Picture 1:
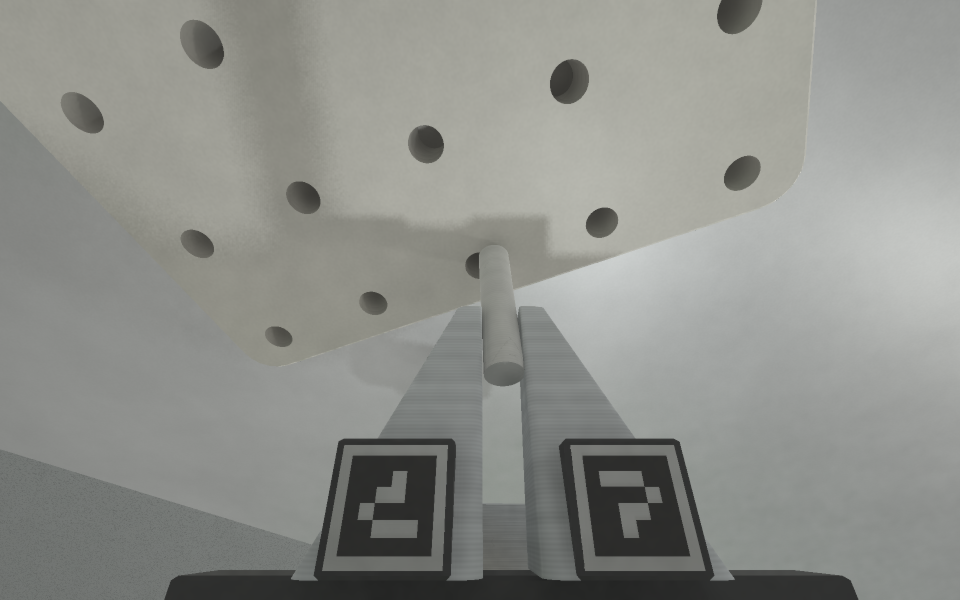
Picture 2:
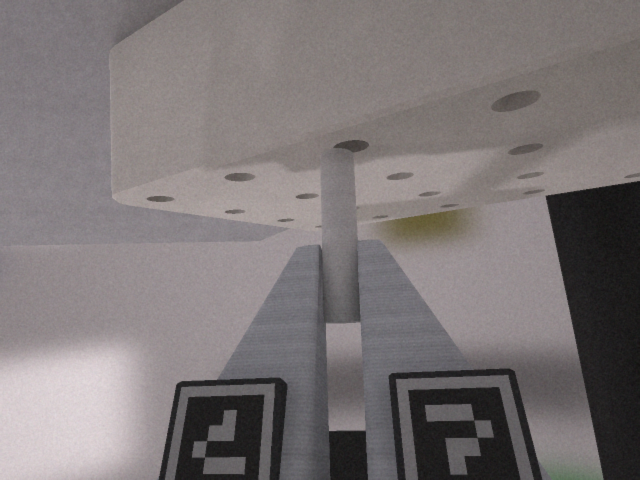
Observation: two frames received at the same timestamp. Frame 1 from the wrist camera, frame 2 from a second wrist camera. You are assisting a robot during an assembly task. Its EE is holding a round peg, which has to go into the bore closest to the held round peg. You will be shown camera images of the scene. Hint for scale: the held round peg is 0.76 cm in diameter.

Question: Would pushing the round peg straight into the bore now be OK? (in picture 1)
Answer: Not yet. Tilt the round peg's back end 9.6° toward the viewer, pivoting on its tip. Shift the round peg 3.6 mm to the left and 2.7 mm away from the viewer. Then push it straight in.

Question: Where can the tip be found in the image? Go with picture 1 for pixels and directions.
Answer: [493, 257]

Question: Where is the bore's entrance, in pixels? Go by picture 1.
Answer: [480, 265]

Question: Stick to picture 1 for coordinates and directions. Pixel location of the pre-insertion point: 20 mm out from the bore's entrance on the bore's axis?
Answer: [480, 309]

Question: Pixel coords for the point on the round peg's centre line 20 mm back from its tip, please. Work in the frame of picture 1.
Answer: [498, 312]

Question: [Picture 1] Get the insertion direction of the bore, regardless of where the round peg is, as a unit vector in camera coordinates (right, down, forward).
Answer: [0.00, -0.55, 0.83]

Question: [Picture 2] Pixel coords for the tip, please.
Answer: [336, 156]

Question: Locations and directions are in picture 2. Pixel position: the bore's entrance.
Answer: [350, 146]

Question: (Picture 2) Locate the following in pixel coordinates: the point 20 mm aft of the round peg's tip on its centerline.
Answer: [339, 242]

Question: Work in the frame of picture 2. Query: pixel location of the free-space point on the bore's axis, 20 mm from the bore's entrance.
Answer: [359, 239]

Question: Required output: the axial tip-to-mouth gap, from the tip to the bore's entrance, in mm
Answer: 0.7

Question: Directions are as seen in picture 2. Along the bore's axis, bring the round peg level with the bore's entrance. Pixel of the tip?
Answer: [336, 153]

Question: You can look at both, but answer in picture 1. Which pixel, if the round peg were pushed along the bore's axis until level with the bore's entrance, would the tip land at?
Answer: [493, 255]
